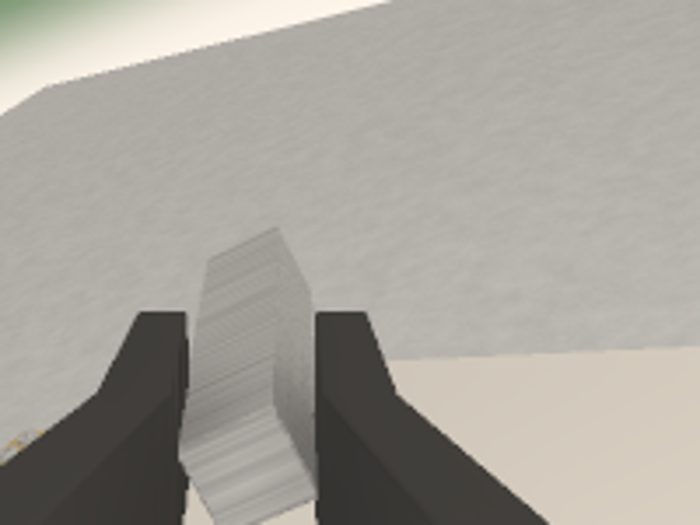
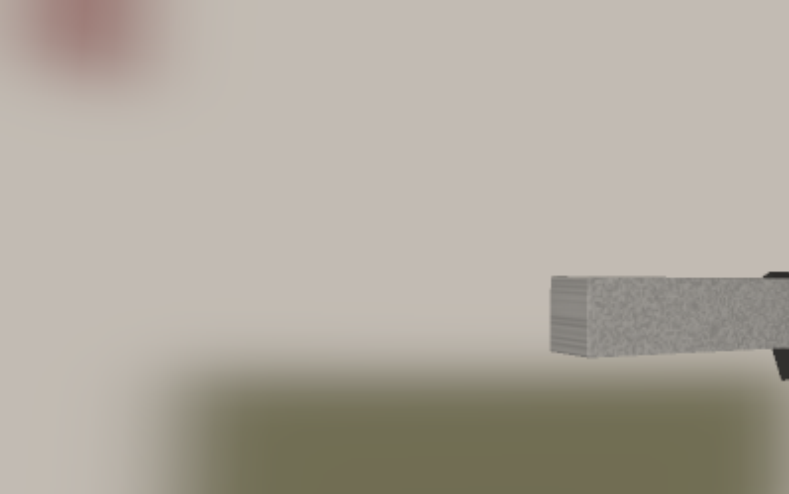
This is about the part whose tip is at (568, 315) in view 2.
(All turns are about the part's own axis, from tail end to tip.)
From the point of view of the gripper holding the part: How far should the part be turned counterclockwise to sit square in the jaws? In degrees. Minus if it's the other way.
-26

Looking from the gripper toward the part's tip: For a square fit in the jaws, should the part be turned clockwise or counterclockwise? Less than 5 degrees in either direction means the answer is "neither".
Clockwise

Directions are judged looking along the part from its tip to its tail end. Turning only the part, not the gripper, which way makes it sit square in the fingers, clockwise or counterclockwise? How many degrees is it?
Counterclockwise, 26 degrees
